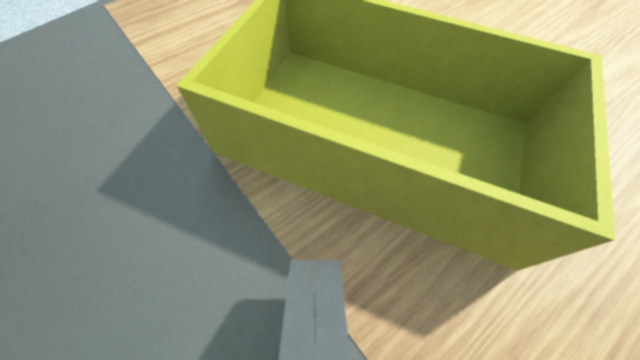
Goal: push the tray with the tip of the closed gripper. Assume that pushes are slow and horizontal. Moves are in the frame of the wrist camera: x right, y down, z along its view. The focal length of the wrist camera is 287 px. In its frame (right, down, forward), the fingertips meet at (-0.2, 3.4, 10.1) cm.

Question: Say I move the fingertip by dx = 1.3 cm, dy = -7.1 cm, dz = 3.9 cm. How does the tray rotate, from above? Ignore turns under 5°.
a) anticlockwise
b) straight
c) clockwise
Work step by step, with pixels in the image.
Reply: The push goes from (315, 277) to (343, 104).
In the image, it goes mostly up.
The center of mass is at (384, 117). Projected to the push's height, it's at (383, 122).
The push's line passes left of the center of mass.
Pushing up, left of the center of mass, turns it clockwise.
Answer: c

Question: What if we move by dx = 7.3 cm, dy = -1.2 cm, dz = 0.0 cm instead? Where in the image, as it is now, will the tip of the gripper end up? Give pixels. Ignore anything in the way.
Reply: (523, 244)

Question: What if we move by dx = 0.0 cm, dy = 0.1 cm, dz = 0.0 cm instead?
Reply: (315, 278)
